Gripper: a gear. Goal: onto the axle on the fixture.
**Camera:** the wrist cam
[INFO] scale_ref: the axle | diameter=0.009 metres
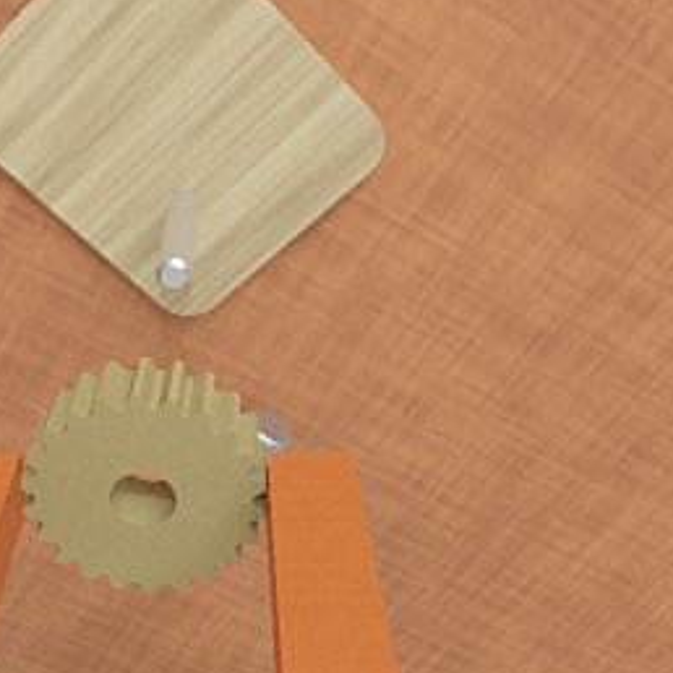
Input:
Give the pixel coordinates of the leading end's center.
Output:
(151, 455)
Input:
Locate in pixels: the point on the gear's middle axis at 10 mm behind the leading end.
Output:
(143, 496)
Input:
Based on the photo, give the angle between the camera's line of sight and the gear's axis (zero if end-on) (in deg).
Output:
40.4
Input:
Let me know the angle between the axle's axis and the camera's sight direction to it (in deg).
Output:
27.9
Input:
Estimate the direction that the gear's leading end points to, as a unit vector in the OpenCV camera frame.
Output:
[0.03, -0.36, 0.93]
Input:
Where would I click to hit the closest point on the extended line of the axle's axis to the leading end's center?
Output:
(151, 448)
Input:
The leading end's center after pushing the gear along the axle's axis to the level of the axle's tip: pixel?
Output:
(173, 283)
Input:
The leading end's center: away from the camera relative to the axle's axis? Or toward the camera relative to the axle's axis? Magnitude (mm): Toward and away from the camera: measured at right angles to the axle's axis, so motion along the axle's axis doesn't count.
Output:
1.6 mm away
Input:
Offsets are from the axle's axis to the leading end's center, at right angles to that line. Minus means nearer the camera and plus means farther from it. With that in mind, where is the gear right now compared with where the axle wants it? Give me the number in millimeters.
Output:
+1.6 mm
